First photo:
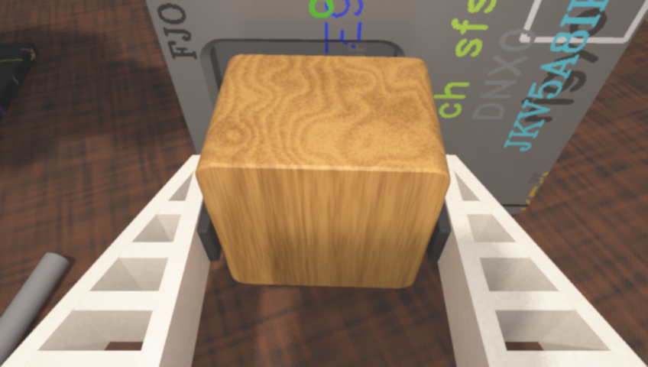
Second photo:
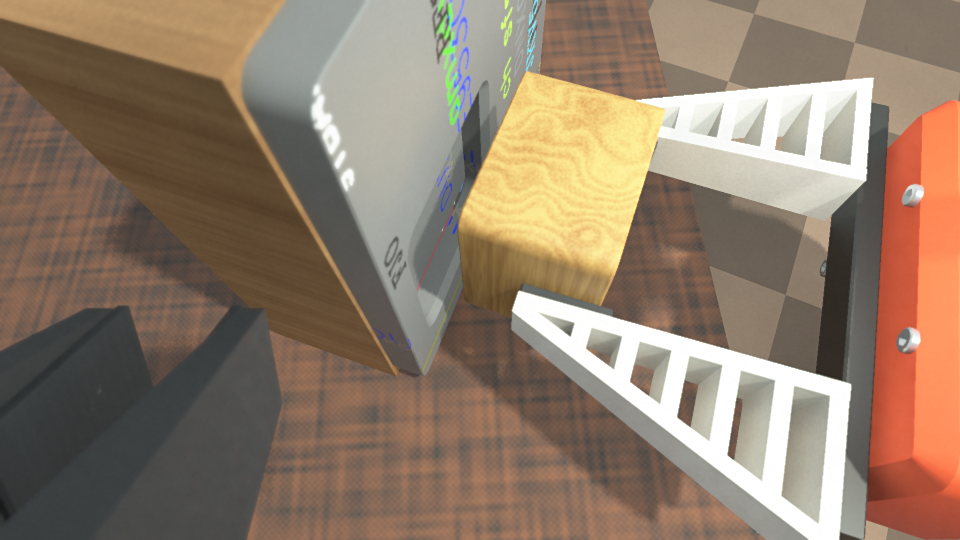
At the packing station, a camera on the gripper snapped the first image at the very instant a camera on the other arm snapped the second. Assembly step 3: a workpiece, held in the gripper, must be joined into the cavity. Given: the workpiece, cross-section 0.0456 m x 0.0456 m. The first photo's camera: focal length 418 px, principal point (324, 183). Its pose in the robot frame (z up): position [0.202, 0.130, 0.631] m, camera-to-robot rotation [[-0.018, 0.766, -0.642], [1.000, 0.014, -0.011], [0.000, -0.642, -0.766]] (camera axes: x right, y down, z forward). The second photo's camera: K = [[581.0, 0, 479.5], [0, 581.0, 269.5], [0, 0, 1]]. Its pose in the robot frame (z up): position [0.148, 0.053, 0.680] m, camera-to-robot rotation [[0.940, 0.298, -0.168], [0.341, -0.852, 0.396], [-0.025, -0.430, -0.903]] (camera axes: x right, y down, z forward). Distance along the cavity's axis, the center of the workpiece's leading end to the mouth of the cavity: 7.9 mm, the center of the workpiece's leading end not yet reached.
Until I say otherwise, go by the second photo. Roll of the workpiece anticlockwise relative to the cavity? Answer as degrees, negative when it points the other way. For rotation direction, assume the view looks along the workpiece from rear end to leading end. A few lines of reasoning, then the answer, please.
Across its leading end, its midline runs from (461, 268) to (522, 128)
Matched to the cavity, that would run from (461, 268) to (522, 128)
So it's rolled about 0°
So: 0

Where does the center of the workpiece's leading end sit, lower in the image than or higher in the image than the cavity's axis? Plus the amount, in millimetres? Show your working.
Leading end at (493, 194), cavity at (456, 212)
Gap along the axis ≈ 7.9 mm
Pushed straight in, it lands at (464, 185)
Its miss has a component of 28.1 px toward the top of the picture
Scale that way ≈ 3.92 px/mm
Offset = 28.1 / 3.92 = 7.2 mm
So: 7.2 mm higher

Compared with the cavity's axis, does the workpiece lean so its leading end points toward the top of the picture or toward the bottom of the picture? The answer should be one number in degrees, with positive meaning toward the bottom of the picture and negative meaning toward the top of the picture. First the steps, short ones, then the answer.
Leading end at (493, 194)
30 mm back along its center line: (608, 229)
If it were straight, that would be at (609, 227)
The difference has a component of 2.1 px toward the bottom of the picture
At about 4.12 px/mm, that's 2.1 / 4.12 = 0.5 mm
Its rear end leans asin(0.5 / 30) = 1° that way, so its leading end points toward the top of the picture
So: -1

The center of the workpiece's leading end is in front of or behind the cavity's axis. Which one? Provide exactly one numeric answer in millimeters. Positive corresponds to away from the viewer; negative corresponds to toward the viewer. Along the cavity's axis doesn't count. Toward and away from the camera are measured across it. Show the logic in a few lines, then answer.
The second photo: leading end at (493, 194), cavity at (456, 212)
The first photo: leading end at (326, 130), cavity at (305, 121)
Let g be the gap along the axis, d the offset away from the second photo's camera, and s the offset downward in the second photo
s ≈ -7.2 mm
In the second photo it looks 7.5 mm out along the axis: 0.97 g + 0.23 d + 0.01 s = 7.5
In the first photo it looks 5.7 mm across the axis (right is positive): 0.57 d - 0.82 s = 5.7
Solving: g = 7.9 mm, d = -0.4 mm
So: -0.4

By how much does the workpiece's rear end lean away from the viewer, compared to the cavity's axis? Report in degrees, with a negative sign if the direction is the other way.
0
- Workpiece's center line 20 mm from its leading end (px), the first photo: (324, 189)
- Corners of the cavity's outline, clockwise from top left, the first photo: (204, 45), (400, 47), (380, 176), (236, 174)
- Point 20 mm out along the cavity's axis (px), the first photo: (301, 174)
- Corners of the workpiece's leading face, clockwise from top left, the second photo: (526, 66), (518, 175), (465, 303), (456, 221)
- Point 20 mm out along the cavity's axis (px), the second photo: (531, 235)
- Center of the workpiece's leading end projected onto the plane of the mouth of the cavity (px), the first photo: (327, 110)

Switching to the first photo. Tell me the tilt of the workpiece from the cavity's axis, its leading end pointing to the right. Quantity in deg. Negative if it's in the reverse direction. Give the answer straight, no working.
+1
